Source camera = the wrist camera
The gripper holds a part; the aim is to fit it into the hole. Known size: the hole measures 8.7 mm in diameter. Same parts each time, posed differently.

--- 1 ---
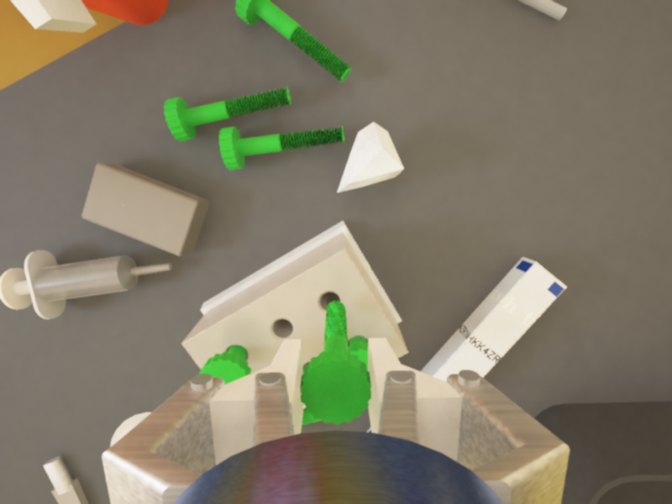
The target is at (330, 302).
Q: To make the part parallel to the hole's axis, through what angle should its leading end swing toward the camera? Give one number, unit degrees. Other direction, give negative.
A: -1
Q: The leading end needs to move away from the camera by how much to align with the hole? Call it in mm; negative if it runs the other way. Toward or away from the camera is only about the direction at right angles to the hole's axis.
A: -0.8
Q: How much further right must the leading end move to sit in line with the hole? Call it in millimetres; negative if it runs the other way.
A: -2.4
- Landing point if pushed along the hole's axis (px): (335, 304)

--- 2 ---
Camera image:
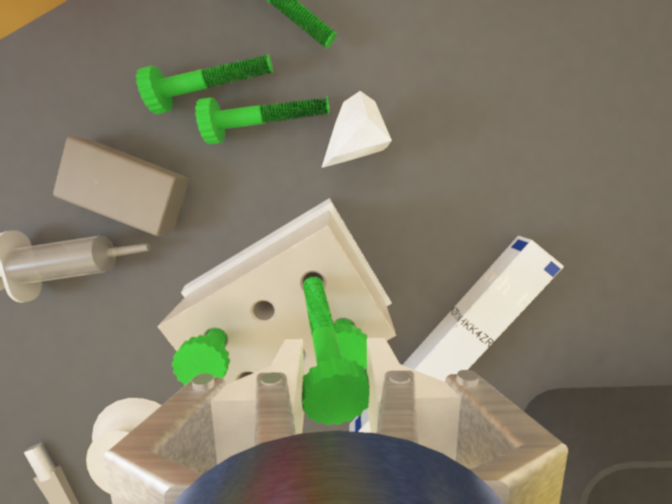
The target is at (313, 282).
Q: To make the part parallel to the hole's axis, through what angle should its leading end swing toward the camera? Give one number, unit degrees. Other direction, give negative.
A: -12
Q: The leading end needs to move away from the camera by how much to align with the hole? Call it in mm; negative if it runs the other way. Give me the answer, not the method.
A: -0.3
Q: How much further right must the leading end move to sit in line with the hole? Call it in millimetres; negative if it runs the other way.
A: -0.1
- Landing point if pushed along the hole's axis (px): (313, 283)

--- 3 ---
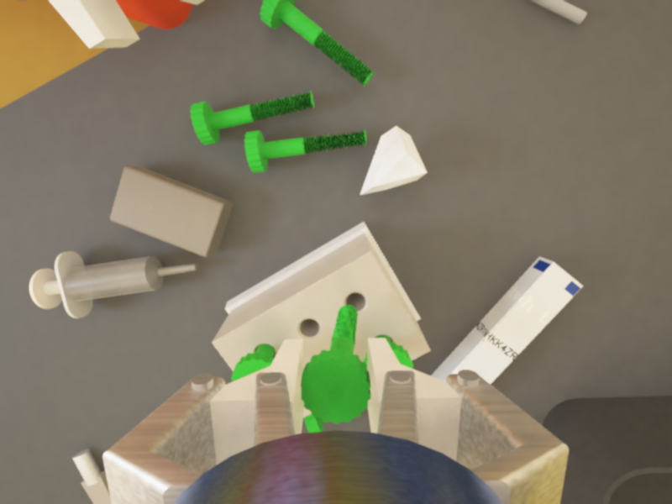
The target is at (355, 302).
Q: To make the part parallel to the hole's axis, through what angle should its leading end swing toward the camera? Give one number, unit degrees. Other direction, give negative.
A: +3
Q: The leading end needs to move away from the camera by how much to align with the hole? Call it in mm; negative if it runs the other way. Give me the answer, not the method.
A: +0.5
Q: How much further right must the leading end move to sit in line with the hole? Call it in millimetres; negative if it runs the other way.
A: +3.8
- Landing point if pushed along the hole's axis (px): (347, 302)

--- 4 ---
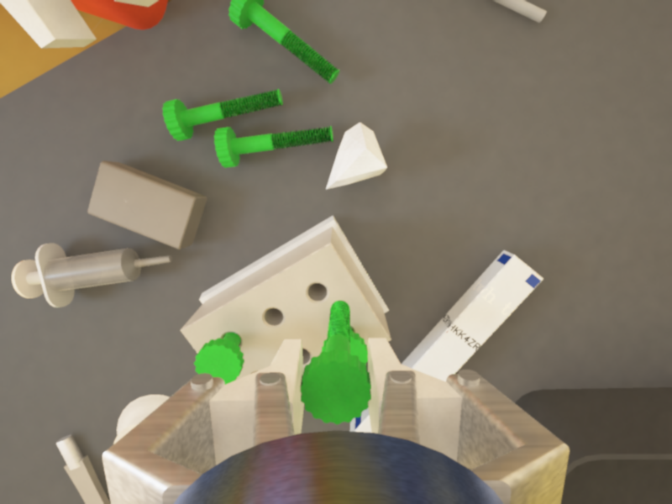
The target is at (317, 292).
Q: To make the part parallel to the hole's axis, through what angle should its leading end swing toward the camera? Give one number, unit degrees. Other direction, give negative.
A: 0
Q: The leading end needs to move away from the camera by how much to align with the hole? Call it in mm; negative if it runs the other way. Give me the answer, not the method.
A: +0.8
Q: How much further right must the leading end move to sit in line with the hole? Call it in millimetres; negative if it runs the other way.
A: -10.0
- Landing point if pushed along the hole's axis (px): (340, 292)

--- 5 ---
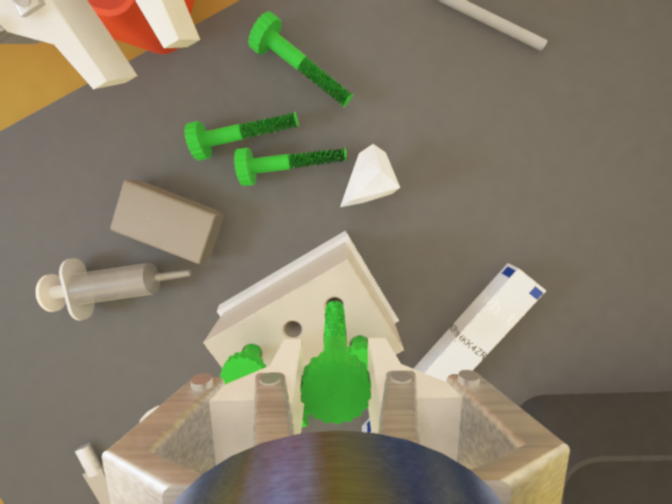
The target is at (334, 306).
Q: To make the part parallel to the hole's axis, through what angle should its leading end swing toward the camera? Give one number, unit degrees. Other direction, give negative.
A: 0
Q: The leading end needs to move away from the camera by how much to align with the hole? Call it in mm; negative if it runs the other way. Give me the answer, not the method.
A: +9.3
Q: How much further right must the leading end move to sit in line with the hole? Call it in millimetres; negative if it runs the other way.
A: 0.0
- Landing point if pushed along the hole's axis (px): (334, 287)

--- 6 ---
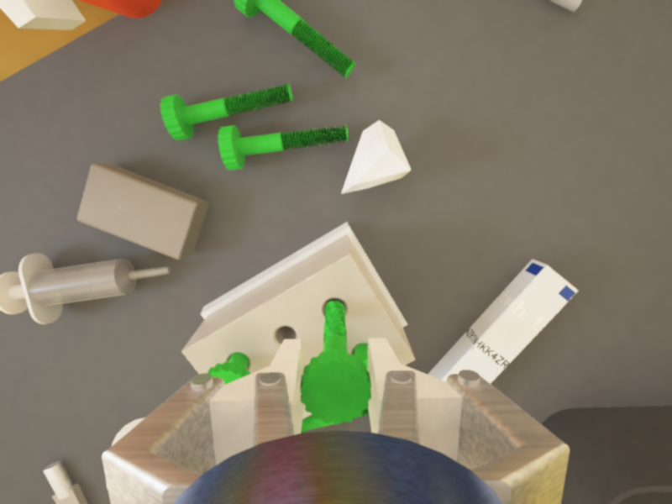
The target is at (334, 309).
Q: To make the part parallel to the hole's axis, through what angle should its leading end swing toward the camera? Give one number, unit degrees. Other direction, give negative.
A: 0
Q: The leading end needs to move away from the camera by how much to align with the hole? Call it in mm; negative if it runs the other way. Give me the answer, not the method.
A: 0.0
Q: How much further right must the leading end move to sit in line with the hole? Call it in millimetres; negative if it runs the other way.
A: 0.0
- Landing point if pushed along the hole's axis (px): (334, 309)

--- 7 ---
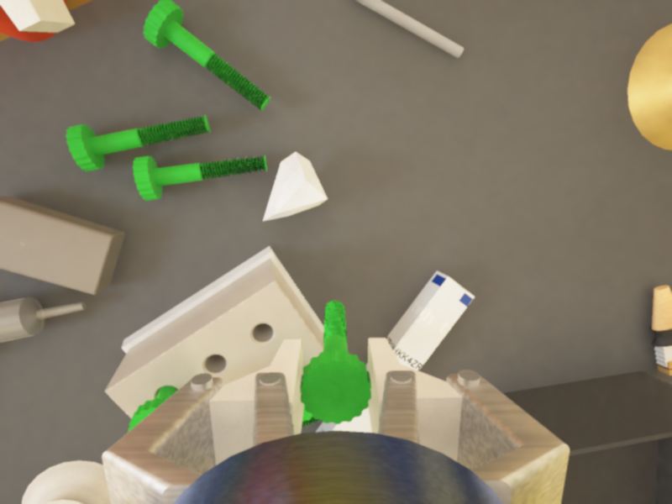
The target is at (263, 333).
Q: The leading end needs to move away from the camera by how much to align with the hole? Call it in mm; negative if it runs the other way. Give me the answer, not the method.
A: +5.6
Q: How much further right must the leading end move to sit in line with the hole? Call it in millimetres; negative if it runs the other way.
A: -30.5
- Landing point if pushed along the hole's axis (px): (329, 299)

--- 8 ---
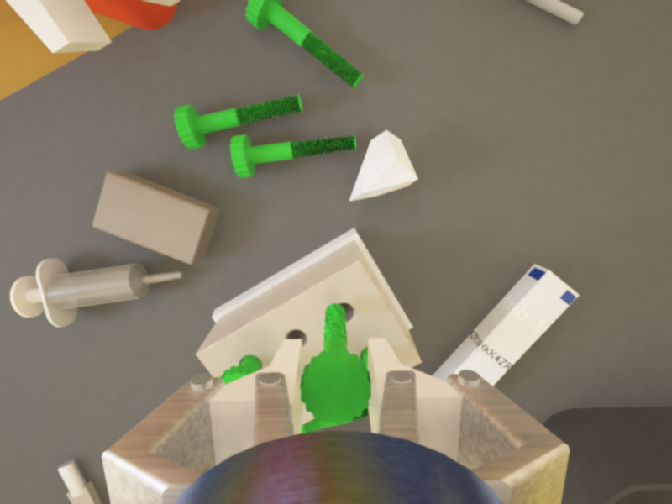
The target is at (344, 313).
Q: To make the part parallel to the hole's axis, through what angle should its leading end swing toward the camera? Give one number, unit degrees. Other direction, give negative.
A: +2
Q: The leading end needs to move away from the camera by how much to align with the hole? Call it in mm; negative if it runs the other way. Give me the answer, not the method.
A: +2.9
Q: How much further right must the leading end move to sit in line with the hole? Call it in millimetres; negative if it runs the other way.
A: +3.7
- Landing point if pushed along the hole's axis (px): (334, 307)
